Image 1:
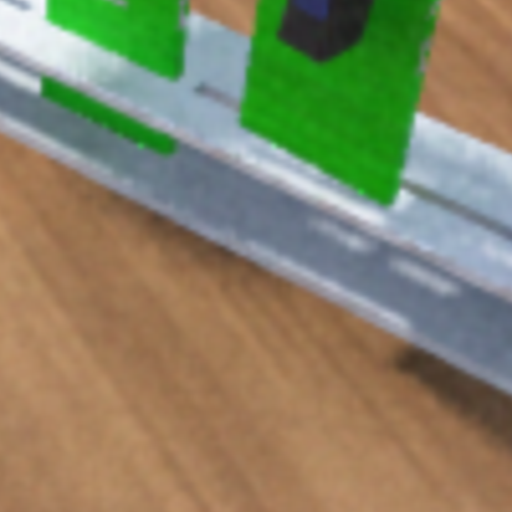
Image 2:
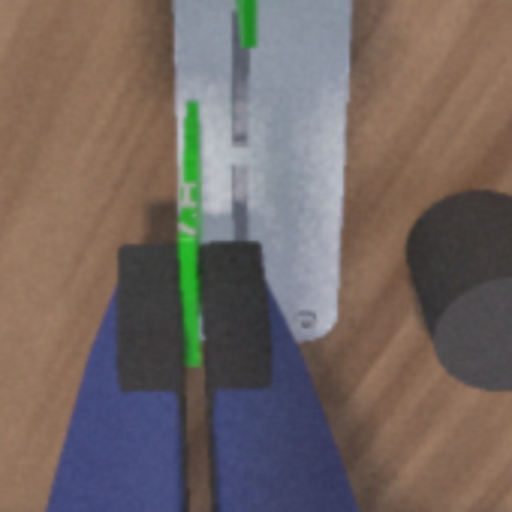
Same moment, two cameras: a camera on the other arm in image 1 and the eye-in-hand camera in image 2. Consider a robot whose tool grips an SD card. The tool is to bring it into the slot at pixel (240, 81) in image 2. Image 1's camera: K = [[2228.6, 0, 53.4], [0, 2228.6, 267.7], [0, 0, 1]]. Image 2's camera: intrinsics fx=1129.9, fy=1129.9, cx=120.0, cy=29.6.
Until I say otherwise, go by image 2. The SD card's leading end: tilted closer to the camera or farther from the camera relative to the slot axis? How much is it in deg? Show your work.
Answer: If it were straight, the SD card would be seen about 33° from end-on
It's seen about 38° from end-on
Its back end leans 38 - 33 = 5° farther from the camera, so its leading end points closer to the camera
=> Closer, 5°
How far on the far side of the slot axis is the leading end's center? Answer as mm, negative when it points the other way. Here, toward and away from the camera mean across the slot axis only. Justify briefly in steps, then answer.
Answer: Image 2: leading end at (194, 160), slot at (240, 81)
Image 1: leading end at (315, 163), slot at (268, 120)
Let g be the gap along the axis, d the offset away from image 2's camera, and s the offset to the right in image 2
s ≈ -8.4 mm
In image 2 it looks 11.7 mm out along the axis: 0.49 g + 0.87 d + 0.04 s = 11.7
In image 1 it looks -4.9 mm out along the axis: 0.86 g - 0.25 d + 0.44 s = -4.9
Solving: g = 2.3 mm, d = 12.6 mm
=> 12.6
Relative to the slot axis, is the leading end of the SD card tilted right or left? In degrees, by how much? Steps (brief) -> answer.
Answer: Leading end at (194, 160)
30 mm back along its center line: (190, 294)
If it were straight, that would be at (200, 281)
The difference has a component of 12.1 px left
At about 7.25 px/mm, that's 12.1 / 7.25 = 1.7 mm
Its back end leans asin(1.7 / 30) = 3° that way, so its leading end points right
=> Right, 3°
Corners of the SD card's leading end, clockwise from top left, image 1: (237, 126), (247, 119), (396, 202), (387, 209)
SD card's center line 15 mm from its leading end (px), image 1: (333, 68)
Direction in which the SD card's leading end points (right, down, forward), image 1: [-0.08, 0.77, 0.64]
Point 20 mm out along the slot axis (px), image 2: (249, 150)
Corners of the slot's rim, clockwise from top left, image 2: (231, 11), (249, 10), (248, 147), (232, 147)
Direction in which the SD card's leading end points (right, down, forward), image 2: [0.08, -0.52, 0.85]
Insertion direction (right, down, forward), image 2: [0.03, -0.45, 0.89]
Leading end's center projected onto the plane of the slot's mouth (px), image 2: (194, 152)
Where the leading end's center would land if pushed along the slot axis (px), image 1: (313, 178)
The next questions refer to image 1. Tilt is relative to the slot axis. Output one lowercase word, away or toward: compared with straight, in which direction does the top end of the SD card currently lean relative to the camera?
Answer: toward
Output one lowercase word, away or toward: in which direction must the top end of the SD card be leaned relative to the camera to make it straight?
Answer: away
